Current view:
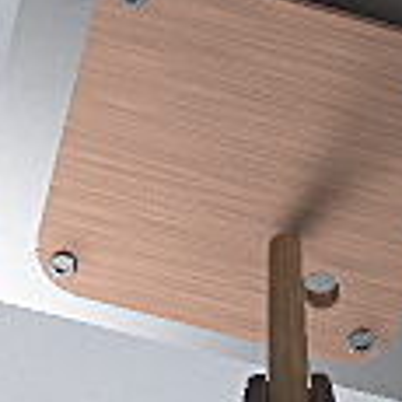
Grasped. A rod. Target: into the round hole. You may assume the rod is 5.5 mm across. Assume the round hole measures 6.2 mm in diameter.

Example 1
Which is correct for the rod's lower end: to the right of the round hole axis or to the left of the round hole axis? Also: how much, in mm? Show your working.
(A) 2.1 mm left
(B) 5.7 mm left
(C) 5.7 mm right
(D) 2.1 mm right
Tip at (284, 247), round hole at (321, 290)
Gap along the axis ≈ 1.9 mm
Pushed straight in, it lands at (284, 242)
Its miss has a component of 33.9 px left
Scale that way ≈ 5.9 px/mm
Offset = 33.9 / 5.9 = 5.7 mm
Answer: B
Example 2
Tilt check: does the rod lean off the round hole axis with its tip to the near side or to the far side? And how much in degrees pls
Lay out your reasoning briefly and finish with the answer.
Tip at (284, 247)
30 mm back along its center line: (287, 350)
If it were straight, that would be at (287, 350)
The difference has a component of 0.4 px to the near side
At about 6.56 px/mm, that's 0.4 / 6.56 = 0.1 mm
Its back end leans asin(0.1 / 30) = 0° that way
Answer: 0°
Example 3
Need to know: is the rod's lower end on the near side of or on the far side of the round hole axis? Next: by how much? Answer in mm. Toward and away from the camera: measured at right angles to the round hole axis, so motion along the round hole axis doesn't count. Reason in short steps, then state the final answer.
Tip at (284, 247), round hole at (321, 290)
Gap along the axis ≈ 1.9 mm
Pushed straight in, it lands at (284, 242)
Its miss has a component of 50.1 px to the near side
Scale that way ≈ 5.37 px/mm
Offset = 50.1 / 5.37 = 9.3 mm
Answer: near side, 9.3 mm
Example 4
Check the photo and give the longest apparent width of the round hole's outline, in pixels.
36 px
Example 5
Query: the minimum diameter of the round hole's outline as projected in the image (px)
33 px
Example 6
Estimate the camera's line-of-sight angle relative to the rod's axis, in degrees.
27°
